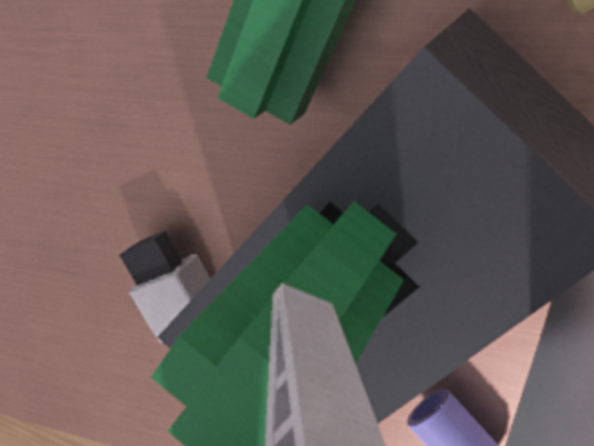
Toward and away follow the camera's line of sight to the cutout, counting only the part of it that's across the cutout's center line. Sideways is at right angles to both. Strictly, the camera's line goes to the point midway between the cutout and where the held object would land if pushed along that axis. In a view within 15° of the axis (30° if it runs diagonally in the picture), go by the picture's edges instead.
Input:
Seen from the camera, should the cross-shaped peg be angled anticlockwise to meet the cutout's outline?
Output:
No

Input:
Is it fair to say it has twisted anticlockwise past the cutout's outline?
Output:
Yes

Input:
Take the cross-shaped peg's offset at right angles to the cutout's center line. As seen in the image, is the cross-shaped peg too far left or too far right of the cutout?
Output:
Too far left

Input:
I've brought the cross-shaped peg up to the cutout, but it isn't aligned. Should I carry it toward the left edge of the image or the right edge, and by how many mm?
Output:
The right edge, 3.0 mm
